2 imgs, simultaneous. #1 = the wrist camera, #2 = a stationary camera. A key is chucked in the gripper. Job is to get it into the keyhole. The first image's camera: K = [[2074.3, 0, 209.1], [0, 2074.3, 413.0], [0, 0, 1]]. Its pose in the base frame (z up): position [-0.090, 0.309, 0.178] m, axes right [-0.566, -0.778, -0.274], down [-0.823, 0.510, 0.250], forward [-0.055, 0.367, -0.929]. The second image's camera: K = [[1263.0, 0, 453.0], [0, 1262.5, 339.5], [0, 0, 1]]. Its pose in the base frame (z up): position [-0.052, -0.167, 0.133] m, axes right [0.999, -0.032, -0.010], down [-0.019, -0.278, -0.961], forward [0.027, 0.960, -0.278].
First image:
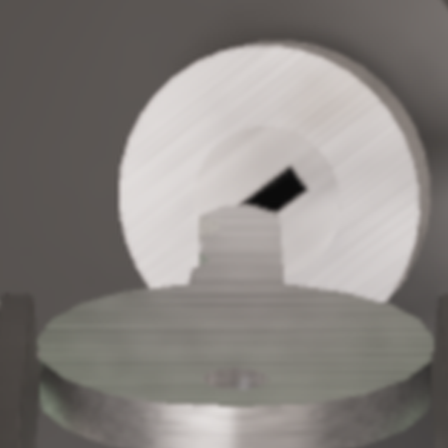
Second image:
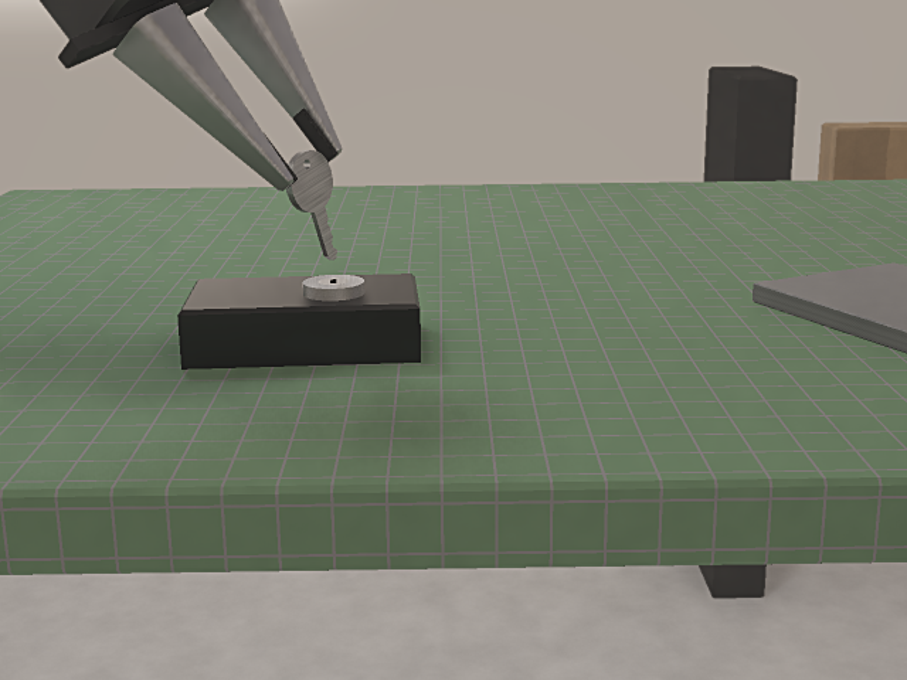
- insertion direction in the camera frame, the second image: [0.01, 0.96, 0.28]
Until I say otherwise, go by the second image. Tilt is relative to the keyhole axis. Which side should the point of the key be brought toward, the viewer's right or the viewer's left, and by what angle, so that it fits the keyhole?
The viewer's left, 14°
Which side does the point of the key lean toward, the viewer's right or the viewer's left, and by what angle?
The viewer's right, 14°
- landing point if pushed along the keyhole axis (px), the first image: (265, 201)
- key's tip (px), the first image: (235, 219)
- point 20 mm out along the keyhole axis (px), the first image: (201, 243)
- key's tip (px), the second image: (332, 259)
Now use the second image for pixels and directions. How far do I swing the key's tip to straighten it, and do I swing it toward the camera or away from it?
8°, toward the camera
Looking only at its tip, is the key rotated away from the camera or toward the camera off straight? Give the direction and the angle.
Away from the camera, 8°
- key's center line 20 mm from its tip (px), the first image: (235, 292)
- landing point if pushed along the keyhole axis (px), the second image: (333, 281)
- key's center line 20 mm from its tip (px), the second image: (319, 216)
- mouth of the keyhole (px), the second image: (333, 281)
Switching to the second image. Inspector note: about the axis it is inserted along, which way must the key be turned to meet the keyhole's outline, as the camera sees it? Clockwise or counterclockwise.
counterclockwise
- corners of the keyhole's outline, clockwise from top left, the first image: (223, 214), (290, 163), (309, 190), (242, 240)
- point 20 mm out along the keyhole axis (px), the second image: (331, 235)
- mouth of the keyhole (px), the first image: (266, 202)
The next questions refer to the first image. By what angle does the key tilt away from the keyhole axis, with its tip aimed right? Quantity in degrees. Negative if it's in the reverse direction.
-15
